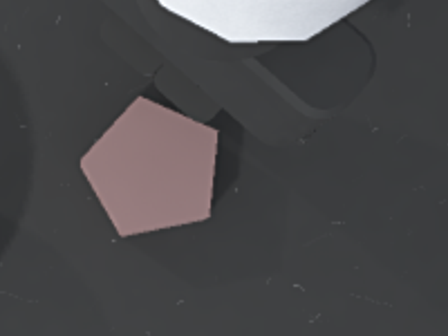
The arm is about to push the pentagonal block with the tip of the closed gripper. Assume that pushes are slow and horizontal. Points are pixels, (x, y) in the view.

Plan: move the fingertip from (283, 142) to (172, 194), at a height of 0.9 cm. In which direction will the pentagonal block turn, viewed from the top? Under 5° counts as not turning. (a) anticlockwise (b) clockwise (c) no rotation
b
